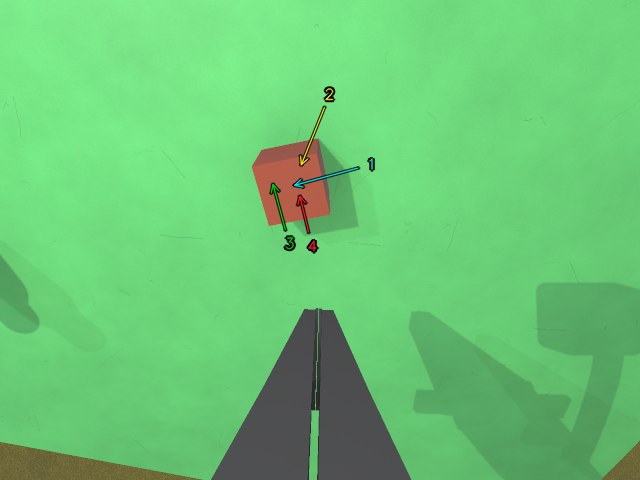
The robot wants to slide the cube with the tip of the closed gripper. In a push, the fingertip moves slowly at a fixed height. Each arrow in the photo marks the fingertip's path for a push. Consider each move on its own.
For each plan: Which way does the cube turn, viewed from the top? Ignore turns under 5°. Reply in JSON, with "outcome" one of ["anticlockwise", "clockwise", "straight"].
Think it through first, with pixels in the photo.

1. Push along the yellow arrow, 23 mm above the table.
Center of mass: (294, 180)
Path: (324, 107) to (301, 164)
The line of the push goes through the center of mass.
The fingertip meets that side 34° from head-on, so it slides along it, and the force ends up left of the center of mass.
That turns it clockwise.
Answer: {"outcome": "clockwise"}

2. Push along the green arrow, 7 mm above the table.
Center of mass: (294, 180)
Path: (285, 230) to (272, 184)
Looking along the push, its line passes 15 mm left of the center of mass.
Pushing on the left turns it clockwise.
Answer: {"outcome": "clockwise"}
